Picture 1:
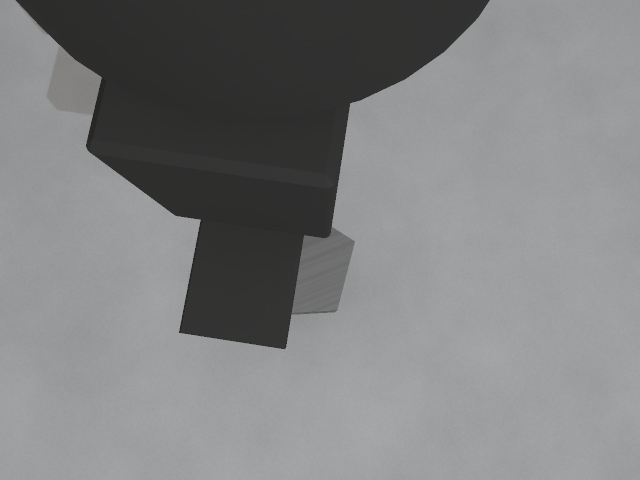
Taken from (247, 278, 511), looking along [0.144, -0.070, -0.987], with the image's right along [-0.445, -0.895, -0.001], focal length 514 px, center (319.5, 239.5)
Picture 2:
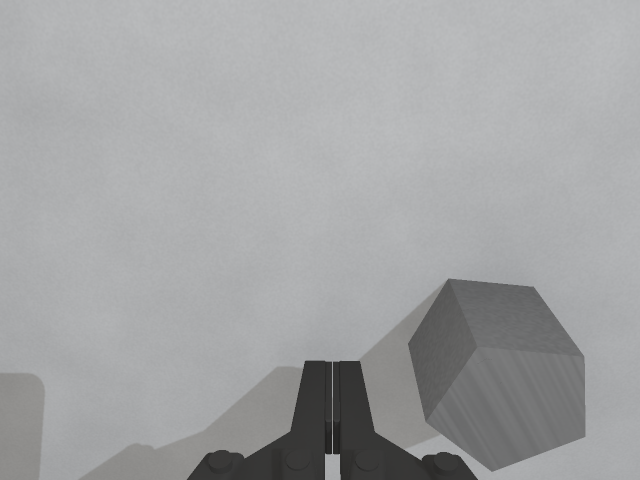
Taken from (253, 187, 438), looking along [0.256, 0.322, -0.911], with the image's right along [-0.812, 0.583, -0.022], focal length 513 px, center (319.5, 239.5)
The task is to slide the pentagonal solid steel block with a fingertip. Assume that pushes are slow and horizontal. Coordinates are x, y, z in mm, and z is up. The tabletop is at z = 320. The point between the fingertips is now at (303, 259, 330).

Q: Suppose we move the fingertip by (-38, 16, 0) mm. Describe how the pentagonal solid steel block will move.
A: It slides along with almost no turn.

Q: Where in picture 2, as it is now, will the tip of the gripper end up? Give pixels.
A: (491, 351)

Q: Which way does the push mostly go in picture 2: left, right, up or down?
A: right

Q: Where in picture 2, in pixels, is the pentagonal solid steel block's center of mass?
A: (493, 366)

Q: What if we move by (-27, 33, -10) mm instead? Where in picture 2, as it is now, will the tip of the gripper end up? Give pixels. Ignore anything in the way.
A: (477, 387)
